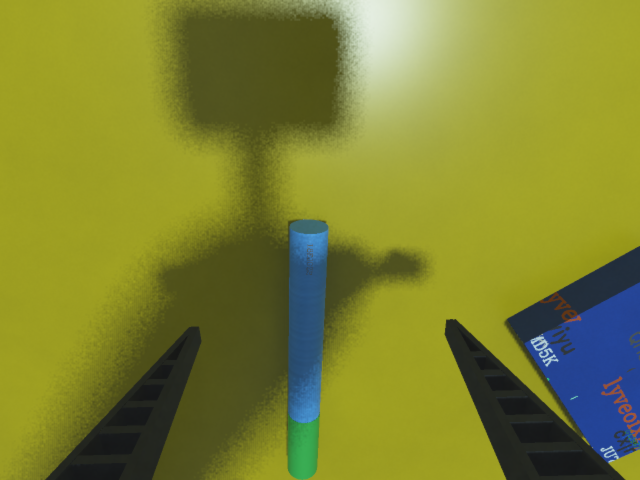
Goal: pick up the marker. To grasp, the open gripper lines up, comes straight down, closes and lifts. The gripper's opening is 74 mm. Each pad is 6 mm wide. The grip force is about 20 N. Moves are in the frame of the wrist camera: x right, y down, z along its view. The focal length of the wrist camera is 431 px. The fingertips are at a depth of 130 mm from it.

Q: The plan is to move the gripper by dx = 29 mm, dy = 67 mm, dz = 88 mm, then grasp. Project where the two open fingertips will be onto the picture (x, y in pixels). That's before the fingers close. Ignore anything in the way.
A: (306, 427) and (452, 423)

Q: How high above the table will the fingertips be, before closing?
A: 11 mm

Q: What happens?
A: A finger hits the marker on the way in.

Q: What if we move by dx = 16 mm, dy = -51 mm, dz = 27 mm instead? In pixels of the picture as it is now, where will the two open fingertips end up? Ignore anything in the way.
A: (264, 178) and (466, 172)

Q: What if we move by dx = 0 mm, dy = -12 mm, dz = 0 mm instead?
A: (200, 293) and (445, 286)
